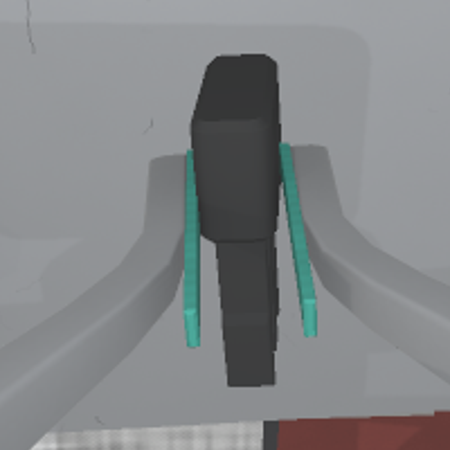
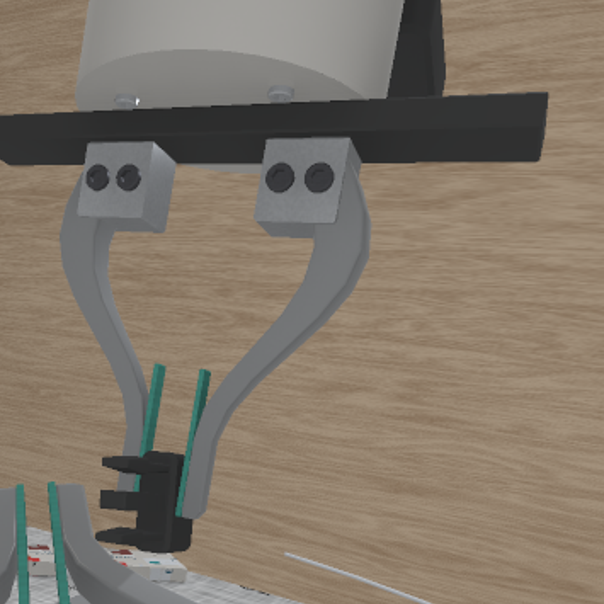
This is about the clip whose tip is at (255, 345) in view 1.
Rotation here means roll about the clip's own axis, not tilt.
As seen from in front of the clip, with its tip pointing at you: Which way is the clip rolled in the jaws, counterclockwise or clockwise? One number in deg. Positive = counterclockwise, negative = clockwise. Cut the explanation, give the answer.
+6
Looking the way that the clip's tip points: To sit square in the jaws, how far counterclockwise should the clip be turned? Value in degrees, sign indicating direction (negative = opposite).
+6
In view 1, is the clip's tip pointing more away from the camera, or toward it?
away
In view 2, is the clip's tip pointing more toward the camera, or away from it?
toward
